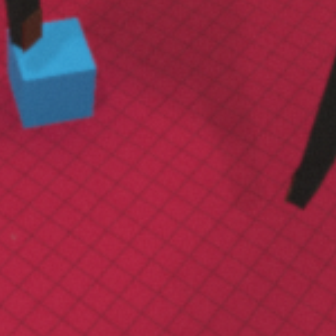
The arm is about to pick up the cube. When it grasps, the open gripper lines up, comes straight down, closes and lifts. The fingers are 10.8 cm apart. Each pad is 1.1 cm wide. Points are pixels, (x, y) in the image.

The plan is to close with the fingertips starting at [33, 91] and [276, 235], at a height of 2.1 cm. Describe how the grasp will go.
A finger hits the cube on the way in.
